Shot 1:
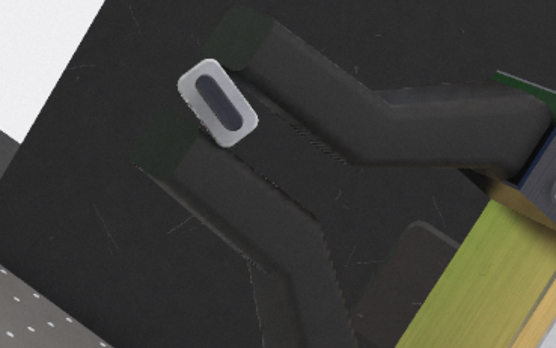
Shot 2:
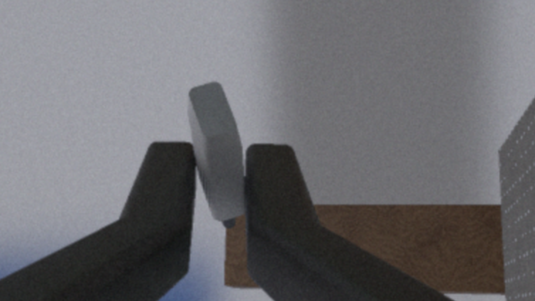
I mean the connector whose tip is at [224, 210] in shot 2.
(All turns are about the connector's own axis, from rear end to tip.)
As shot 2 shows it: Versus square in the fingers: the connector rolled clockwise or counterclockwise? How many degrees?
Counterclockwise, 19°
